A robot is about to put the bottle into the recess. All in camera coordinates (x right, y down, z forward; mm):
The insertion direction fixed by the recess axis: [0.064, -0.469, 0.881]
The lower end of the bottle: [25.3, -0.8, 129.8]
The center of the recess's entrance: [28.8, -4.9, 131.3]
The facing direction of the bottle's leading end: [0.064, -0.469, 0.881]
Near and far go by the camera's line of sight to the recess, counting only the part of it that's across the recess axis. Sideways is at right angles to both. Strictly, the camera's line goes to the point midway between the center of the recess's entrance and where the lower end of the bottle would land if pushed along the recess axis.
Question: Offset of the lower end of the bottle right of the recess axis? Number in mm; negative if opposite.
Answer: -4
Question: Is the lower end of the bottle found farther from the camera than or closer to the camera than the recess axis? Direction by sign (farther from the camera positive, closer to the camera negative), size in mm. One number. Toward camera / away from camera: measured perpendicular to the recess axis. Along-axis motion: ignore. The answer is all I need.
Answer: 2
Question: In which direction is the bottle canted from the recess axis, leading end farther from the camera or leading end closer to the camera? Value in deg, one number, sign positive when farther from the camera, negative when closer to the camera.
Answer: 0
